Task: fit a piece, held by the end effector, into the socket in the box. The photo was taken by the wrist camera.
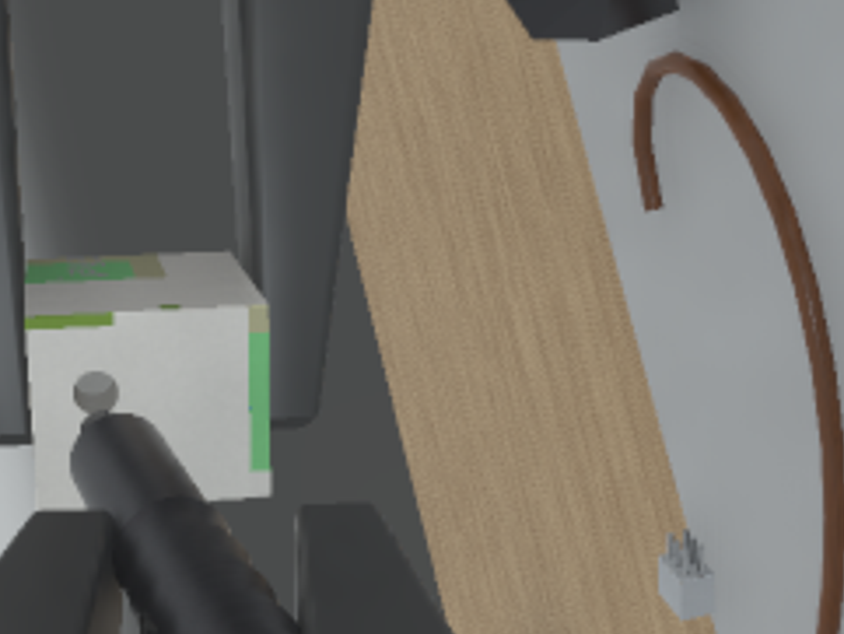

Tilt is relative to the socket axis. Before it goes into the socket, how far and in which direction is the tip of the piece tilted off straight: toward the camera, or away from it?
5.1° toward the camera
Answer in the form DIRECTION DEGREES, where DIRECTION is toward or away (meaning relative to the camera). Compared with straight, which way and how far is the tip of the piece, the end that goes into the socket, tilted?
toward 5.1
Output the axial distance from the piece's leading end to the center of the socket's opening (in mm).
12.0
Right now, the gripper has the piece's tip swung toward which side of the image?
Left
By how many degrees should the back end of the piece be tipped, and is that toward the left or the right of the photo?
8.9°, toward the left.
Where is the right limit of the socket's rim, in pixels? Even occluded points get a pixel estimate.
(118, 389)
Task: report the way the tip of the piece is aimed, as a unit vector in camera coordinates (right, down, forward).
[-0.32, -0.36, 0.88]
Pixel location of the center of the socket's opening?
(95, 393)
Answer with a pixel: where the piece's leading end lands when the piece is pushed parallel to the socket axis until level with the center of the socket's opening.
(95, 394)
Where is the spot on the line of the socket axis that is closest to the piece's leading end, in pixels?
(101, 427)
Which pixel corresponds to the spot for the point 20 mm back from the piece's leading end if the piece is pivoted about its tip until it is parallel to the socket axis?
(112, 503)
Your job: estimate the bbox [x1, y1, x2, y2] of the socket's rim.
[72, 371, 118, 414]
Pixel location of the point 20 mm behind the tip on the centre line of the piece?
(151, 515)
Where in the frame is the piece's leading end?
(100, 429)
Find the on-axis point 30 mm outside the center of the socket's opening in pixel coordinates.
(111, 493)
